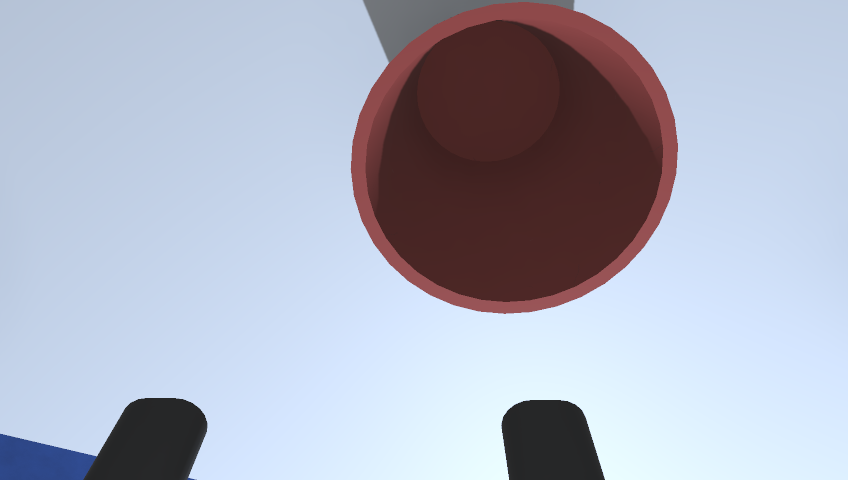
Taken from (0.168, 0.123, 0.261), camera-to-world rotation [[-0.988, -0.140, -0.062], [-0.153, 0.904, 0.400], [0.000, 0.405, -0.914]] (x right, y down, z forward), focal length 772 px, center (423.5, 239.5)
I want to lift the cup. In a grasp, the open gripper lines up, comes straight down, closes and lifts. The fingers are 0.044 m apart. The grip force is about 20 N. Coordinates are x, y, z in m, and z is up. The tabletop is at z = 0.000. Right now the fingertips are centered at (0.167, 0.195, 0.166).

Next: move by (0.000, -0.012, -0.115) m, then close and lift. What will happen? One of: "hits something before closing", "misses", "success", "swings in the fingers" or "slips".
success

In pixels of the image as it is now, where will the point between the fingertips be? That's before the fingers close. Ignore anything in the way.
(394, 132)

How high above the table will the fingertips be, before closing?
0.051 m

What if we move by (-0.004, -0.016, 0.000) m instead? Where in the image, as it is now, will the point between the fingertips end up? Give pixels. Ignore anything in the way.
(395, 333)

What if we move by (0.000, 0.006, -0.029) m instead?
(363, 353)
